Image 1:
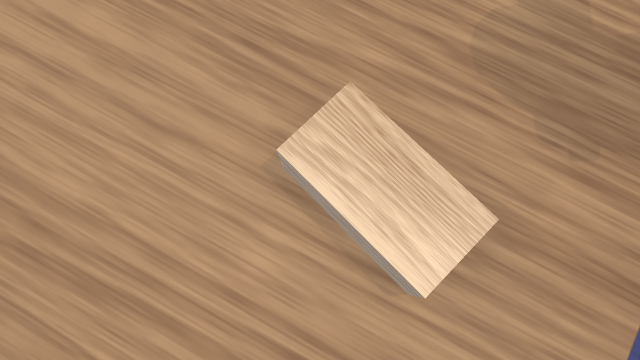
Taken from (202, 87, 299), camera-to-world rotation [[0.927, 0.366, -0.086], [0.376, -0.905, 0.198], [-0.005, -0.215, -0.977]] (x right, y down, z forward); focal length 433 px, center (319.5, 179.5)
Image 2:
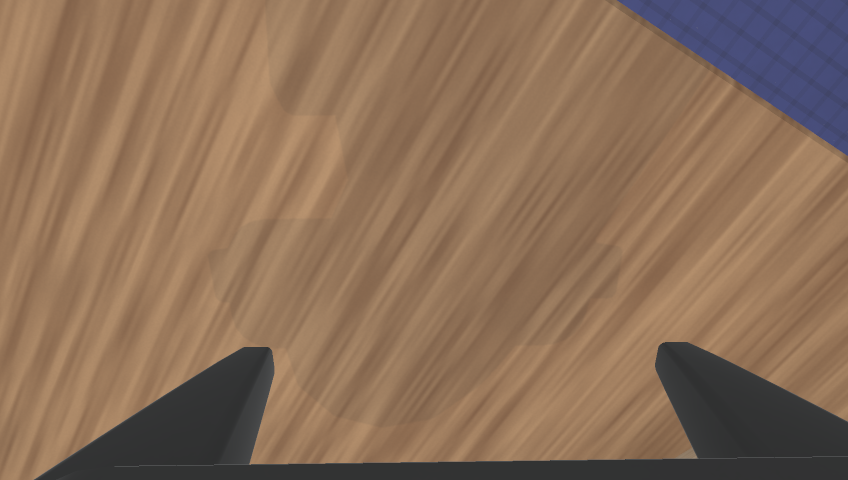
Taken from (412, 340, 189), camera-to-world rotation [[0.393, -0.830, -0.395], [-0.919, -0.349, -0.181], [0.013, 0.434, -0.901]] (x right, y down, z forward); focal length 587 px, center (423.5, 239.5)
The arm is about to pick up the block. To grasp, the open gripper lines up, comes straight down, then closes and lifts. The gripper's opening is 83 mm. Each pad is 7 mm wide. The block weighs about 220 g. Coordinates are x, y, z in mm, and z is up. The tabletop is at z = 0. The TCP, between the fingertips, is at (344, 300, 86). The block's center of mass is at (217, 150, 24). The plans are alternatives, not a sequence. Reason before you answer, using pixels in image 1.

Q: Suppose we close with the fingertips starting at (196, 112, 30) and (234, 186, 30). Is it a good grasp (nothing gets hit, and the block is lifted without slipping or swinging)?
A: Open fingertips: (329, 232) and (426, 148)
Their height above the table: 30 mm
Way in: clear.
The fingers overlap it by 19 mm from their tips.
Width at the pads: 63 mm
Once gripped, the pads press on it head-on.
Weight: about 220 g
Center of mass: (380, 191), 1 mm horizontally from the middle of where it's gripped
The pads can hold that.
Answer: Yes

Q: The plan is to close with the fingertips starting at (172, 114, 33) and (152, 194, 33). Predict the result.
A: Open fingertips: (294, 216) and (313, 91)
Their height above the table: 33 mm
Way in: clear.
The fingers overlap it by 16 mm from their tips.
They meet a corner or a slope.
That's too steep for friction to hold.
Answer: It slips out as the fingers close.

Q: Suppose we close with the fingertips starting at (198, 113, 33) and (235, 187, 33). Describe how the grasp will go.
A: Open fingertips: (332, 232) and (430, 147)
Their height above the table: 33 mm
Way in: clear.
The fingers overlap it by 15 mm from their tips.
Width at the pads: 63 mm
Once gripped, the pads press on it head-on.
Weight: about 220 g
Center of mass: (380, 191), 1 mm horizontally from the middle of where it's gripped
The pads can hold that.
Answer: It's held firmly, and lifts cleanly.
